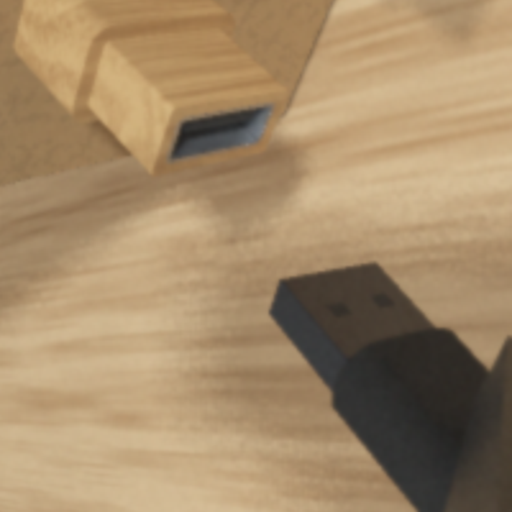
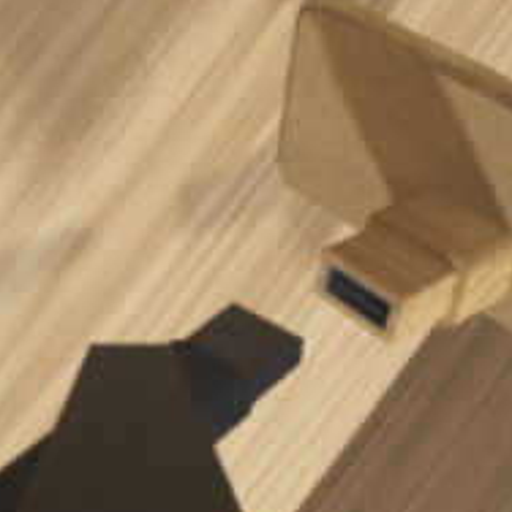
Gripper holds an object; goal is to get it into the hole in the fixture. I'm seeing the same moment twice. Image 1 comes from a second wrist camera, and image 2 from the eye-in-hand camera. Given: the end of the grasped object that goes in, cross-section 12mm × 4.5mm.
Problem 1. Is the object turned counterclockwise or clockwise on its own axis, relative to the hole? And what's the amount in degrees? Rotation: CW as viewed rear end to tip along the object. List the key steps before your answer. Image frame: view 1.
Across its tip, its midline runs from [316, 303] to [328, 268]
Matched to the hole, that would run from [315, 303] to [329, 268]
So it's rolled about 1° counterclockwise
Answer: Counterclockwise, 1°
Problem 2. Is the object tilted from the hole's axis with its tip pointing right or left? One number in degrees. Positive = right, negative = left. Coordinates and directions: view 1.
3
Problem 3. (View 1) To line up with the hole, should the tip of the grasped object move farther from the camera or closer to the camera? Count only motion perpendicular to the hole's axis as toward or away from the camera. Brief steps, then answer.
View 1: tip at [322, 285], hole at [221, 131]
View 2: tip at [267, 331], hole at [356, 296]
Let g be the gap along the axis, d the offset away from view 1's camera, and s the offset to the right in view 1
s ≈ -3.7 mm
In view 1 it looks 17.7 mm out along the axis: 0.82 g + 0.57 d + 0.01 s = 17.7
In view 2 it looks -1.2 mm across the axis (down is positive): -1.0 d - 0.02 s = -1.2
Solving: g = 20.7 mm, d = 1.3 mm
Answer: Closer
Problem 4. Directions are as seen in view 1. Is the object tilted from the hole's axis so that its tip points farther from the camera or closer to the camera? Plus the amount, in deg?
Farther, 10°
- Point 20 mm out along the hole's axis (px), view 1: [340, 249]
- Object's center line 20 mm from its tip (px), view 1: [442, 425]
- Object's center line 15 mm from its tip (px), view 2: [196, 388]
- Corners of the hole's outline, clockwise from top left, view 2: [328, 262], [391, 304], [384, 331], [323, 289]
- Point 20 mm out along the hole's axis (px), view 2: [260, 344]
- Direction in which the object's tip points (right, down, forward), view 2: [0.67, -0.50, 0.56]
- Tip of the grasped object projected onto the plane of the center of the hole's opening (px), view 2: [368, 281]
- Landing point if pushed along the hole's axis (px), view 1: [201, 161]
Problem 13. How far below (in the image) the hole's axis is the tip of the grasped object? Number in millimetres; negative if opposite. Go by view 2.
-1.2
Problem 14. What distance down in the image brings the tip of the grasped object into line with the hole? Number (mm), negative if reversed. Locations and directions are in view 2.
1.2
